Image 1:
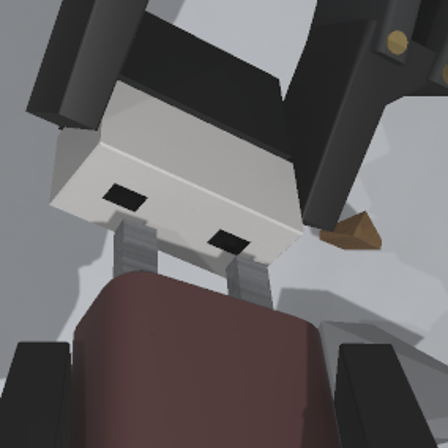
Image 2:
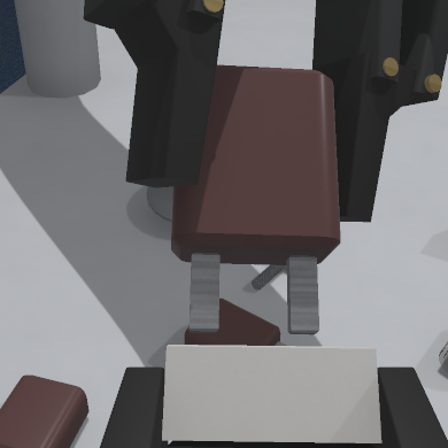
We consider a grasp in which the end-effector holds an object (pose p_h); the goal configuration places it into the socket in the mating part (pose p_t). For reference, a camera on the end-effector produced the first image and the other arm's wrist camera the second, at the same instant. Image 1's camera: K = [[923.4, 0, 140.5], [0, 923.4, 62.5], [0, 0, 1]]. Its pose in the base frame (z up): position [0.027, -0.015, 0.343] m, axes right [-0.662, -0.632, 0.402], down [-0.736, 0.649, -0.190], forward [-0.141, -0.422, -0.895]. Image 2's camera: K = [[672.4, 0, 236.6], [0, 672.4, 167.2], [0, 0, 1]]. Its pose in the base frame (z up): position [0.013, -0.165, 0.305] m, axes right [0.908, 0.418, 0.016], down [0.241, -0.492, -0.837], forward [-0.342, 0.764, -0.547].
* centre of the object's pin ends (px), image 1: (191, 246)
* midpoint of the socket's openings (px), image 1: (178, 220)
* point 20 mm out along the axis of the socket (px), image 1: (180, 314)
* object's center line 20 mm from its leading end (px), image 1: (197, 342)
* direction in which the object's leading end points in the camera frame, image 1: [0.00, -0.61, 0.79]
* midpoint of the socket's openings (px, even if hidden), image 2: (269, 350)
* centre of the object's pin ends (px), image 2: (254, 332)
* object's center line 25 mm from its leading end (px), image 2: (253, 222)
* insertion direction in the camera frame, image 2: [-0.01, 0.93, -0.37]
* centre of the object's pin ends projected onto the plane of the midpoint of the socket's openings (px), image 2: (253, 350)
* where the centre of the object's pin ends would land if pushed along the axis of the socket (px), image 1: (191, 230)
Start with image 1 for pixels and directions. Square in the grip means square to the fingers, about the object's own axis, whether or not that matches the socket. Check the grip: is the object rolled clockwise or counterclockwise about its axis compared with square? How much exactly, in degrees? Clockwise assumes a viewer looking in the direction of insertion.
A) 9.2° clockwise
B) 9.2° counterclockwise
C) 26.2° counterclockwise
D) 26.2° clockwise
D
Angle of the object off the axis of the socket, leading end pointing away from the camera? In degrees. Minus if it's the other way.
1.1
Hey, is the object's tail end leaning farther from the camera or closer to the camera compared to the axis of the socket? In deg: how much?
1.1° closer
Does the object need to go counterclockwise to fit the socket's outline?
No
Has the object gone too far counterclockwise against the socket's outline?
Yes
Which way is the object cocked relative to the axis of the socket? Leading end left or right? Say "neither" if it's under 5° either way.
neither
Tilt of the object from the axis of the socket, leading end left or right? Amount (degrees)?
1.2° left
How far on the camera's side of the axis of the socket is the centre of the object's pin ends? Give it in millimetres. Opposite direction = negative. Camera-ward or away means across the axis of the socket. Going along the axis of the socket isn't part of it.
-2.6
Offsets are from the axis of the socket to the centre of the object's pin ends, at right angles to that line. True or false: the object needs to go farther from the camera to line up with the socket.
False
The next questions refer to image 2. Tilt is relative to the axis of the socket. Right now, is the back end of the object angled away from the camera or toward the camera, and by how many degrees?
Toward the camera, 1.6 degrees
